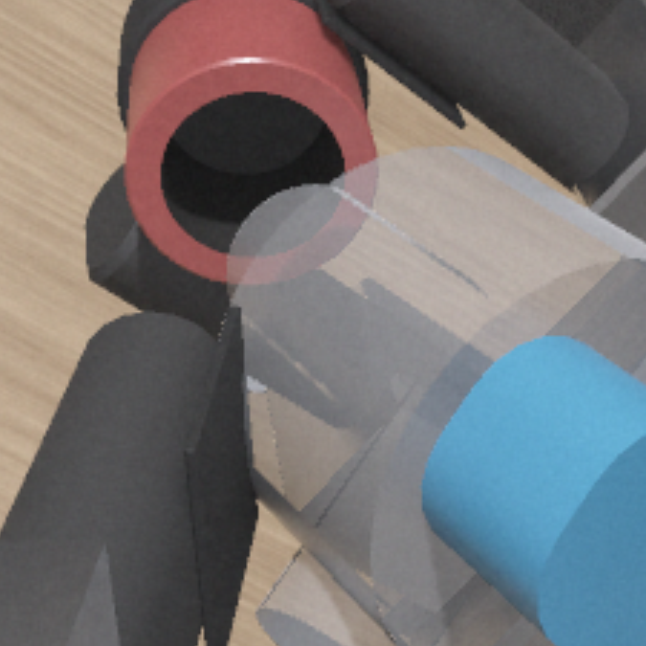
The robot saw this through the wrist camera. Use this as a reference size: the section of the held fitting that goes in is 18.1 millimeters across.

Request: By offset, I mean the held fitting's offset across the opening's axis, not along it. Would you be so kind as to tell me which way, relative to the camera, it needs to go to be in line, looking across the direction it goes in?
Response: Toward the camera
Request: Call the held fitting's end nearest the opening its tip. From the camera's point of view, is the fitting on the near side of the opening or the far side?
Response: The far side.
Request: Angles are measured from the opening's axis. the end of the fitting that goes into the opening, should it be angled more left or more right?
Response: right
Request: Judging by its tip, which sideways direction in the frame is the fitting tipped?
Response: Left
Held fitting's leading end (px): [298, 258]
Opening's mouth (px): [253, 176]
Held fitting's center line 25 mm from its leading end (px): [416, 351]
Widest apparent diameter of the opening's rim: 185 px
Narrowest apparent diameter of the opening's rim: 165 px
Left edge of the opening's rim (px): [161, 187]
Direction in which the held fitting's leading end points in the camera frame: [-0.59, -0.36, 0.72]
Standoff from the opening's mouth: 4.5 mm
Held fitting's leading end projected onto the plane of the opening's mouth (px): [295, 240]
